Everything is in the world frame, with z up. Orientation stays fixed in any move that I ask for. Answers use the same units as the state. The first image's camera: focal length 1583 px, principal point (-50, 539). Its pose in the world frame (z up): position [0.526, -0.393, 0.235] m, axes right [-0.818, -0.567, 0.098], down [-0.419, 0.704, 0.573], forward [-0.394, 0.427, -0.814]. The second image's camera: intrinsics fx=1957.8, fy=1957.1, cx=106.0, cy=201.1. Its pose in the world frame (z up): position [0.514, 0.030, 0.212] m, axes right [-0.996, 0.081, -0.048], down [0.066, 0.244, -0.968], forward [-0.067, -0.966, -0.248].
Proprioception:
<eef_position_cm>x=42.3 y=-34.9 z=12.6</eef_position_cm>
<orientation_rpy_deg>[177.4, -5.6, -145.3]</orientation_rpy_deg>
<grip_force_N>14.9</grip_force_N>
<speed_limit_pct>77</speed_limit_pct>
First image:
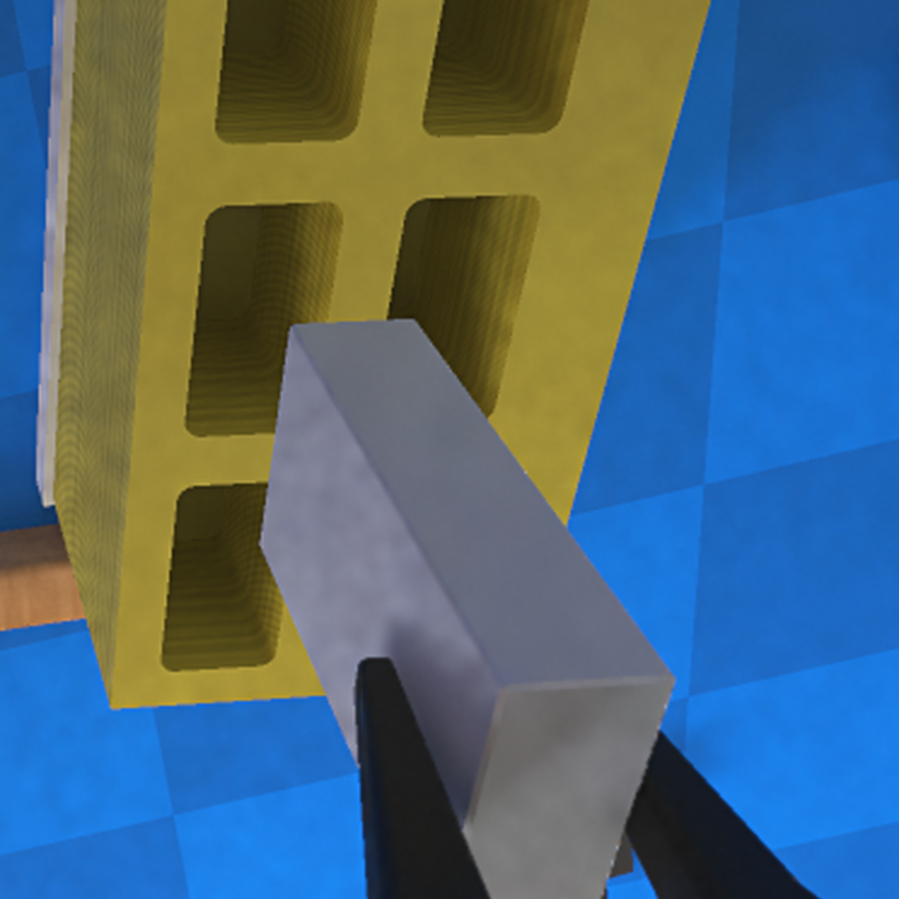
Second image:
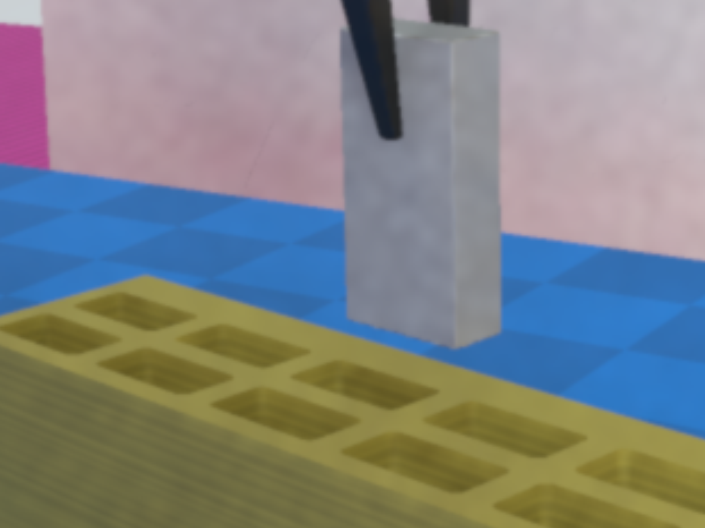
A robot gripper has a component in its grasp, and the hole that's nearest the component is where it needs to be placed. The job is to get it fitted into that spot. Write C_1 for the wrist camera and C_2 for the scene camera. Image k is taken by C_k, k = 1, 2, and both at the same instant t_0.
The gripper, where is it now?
x=42.3 y=-34.9 z=12.6
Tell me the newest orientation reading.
[177.4, -5.6, -145.3]
